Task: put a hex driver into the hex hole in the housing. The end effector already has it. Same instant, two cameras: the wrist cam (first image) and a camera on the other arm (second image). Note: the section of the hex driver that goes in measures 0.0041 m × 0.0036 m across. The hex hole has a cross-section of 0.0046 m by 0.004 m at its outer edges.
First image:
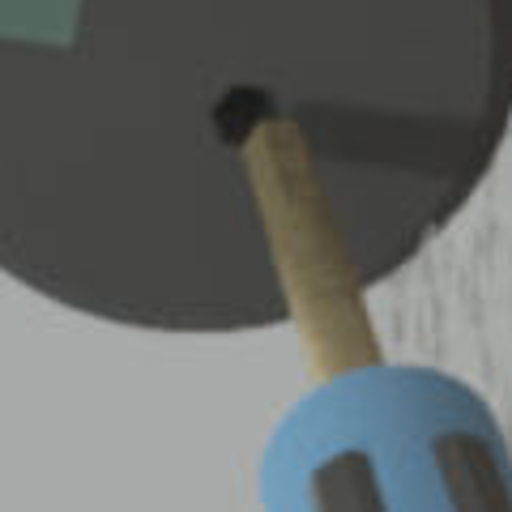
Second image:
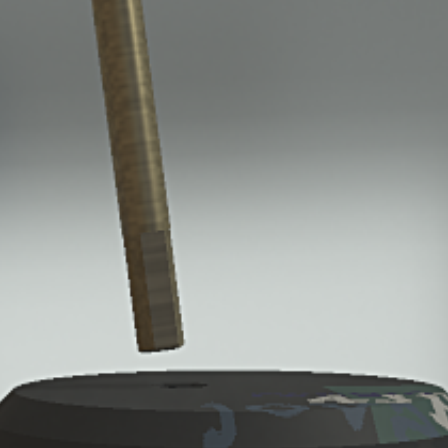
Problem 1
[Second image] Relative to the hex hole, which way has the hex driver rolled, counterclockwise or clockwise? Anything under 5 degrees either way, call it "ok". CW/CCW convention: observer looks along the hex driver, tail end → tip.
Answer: counterclockwise
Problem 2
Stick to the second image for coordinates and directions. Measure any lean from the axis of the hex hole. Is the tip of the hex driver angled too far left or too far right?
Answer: Too far right
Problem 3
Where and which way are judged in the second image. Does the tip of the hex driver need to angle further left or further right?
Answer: Further left
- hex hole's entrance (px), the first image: (247, 117)
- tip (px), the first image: (275, 145)
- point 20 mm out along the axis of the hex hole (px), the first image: (258, 277)
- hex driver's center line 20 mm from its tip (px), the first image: (331, 317)
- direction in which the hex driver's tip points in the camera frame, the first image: [-0.12, -0.65, 0.75]
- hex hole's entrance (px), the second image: (180, 385)
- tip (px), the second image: (161, 349)
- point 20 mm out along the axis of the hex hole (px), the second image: (181, 146)
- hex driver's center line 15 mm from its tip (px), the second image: (138, 173)
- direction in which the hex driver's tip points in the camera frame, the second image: [0.14, 0.98, 0.11]
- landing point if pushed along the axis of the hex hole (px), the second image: (161, 385)
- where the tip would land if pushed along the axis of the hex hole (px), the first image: (273, 123)
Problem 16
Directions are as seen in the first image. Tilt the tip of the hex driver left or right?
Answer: Right
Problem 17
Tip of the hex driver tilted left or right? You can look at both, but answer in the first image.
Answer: Left
